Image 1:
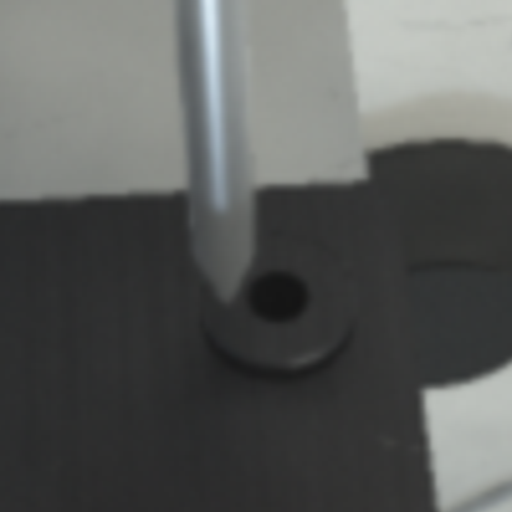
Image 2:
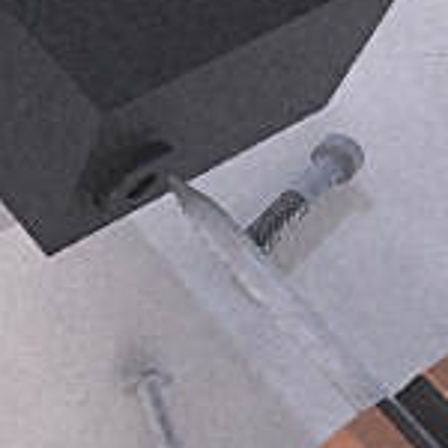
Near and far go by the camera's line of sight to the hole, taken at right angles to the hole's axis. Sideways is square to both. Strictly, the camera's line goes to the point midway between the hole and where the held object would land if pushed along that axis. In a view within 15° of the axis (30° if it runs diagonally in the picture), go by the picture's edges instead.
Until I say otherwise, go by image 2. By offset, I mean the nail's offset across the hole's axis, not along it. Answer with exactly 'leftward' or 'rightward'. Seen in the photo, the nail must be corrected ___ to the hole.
leftward
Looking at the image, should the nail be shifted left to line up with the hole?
Yes
